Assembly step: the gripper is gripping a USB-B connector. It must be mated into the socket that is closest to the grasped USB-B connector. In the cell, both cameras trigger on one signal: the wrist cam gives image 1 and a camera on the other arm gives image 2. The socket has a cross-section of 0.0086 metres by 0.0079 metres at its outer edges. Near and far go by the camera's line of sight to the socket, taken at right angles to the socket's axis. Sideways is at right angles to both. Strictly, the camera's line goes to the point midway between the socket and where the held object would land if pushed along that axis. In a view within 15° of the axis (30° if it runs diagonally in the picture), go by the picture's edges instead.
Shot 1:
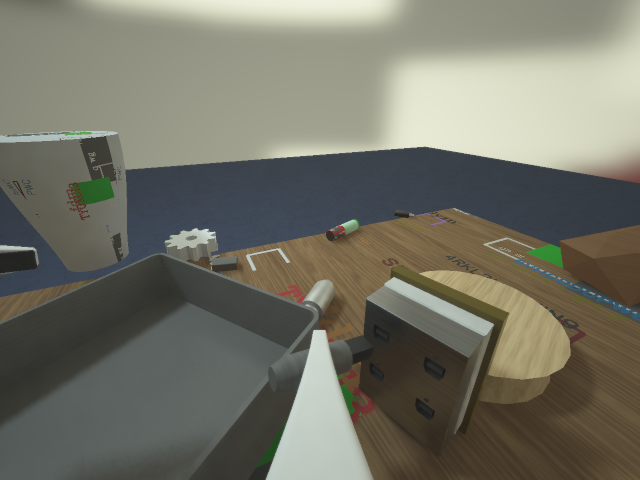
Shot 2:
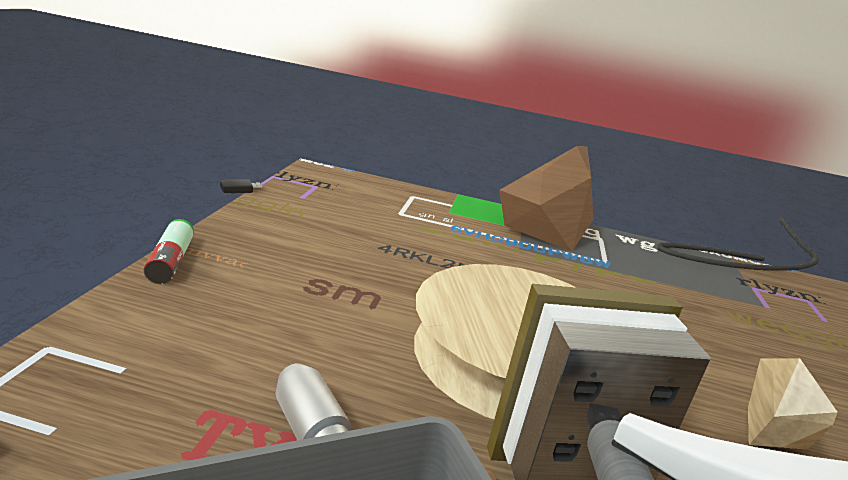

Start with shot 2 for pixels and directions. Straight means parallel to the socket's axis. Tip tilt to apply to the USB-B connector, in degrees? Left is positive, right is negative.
+4.2°

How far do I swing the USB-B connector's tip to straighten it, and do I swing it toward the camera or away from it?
16.3°, toward the camera
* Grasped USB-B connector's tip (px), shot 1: (366, 347)
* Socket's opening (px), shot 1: (380, 335)
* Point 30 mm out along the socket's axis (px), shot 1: (335, 373)
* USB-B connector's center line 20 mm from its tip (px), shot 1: (328, 360)
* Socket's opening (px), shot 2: (587, 391)
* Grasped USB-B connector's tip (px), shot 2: (600, 416)
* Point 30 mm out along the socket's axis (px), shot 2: (629, 469)
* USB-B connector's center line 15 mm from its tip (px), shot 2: (612, 446)
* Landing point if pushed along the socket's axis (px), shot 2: (587, 392)
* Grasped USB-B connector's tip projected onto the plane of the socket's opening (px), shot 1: (380, 335)

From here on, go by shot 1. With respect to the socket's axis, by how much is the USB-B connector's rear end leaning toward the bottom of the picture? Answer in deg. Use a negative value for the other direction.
-16.6

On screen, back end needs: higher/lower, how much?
Lower, 16.6°
